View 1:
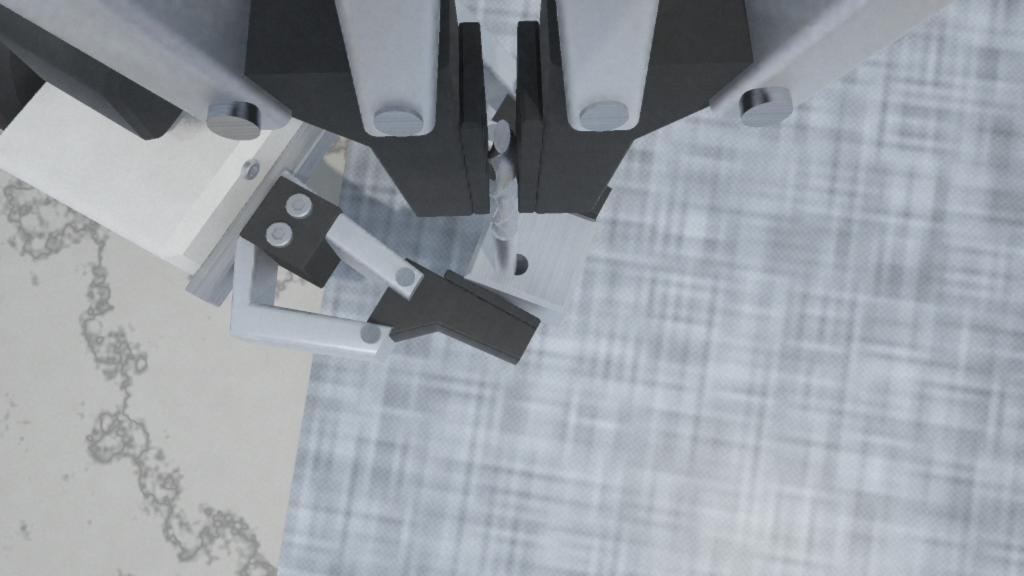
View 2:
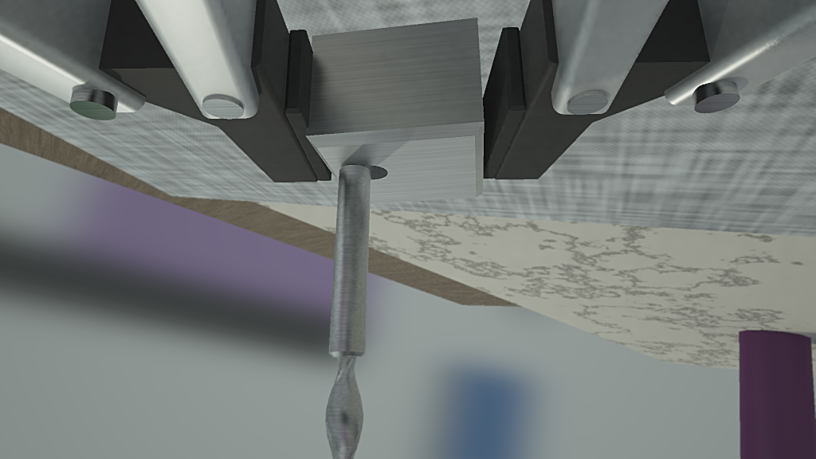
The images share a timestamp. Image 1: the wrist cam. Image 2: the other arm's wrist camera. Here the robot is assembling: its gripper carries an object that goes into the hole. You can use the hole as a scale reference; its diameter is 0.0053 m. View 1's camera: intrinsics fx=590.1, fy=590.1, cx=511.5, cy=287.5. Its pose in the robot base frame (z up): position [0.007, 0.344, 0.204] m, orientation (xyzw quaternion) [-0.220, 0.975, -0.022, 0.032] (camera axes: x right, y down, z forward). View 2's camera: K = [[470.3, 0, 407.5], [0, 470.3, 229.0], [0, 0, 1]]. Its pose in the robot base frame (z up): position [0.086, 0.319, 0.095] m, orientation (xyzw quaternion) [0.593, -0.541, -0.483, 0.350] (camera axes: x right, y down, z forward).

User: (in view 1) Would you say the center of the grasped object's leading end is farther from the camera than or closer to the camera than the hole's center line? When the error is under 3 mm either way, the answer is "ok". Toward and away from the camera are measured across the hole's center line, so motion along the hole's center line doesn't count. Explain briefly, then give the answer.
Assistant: View 1: leading end at (505, 269), hole at (517, 264)
View 2: leading end at (355, 169), hole at (371, 172)
Let g be the gap along the axis, d the offset away from view 1's camera, and s the offset to the right in view 1
s ≈ -2.5 mm
In view 1 it looks -1.5 mm out along the axis: 0.28 g + 0.96 d + 0.03 s = -1.5
In view 2 it looks -0.5 mm out along the axis: 0.91 g - 0.18 d + 0.37 s = -0.5
Solving: g = 0.2 mm, d = -1.5 mm
So: ok

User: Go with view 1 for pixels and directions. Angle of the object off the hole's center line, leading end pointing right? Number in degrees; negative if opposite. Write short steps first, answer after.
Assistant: Leading end at (505, 269)
50 mm back along its center line: (503, 177)
If it were straight, that would be at (514, 180)
The difference has a component of 11.4 px left
At about 6.6 px/mm, that's 11.4 / 6.6 = 1.7 mm
Its rear end leans asin(1.7 / 50) = 2° that way, so its leading end points right
So: +2
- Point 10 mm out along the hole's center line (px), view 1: (519, 251)
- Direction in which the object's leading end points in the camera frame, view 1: [0.00, 0.25, 0.97]
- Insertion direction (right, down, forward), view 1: [-0.04, 0.24, 0.97]
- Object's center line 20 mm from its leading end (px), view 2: (349, 296)
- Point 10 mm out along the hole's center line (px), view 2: (370, 232)
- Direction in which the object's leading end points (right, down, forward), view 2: [0.00, -0.94, 0.34]
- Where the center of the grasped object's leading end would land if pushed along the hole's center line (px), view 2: (355, 168)
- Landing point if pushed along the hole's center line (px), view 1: (505, 269)
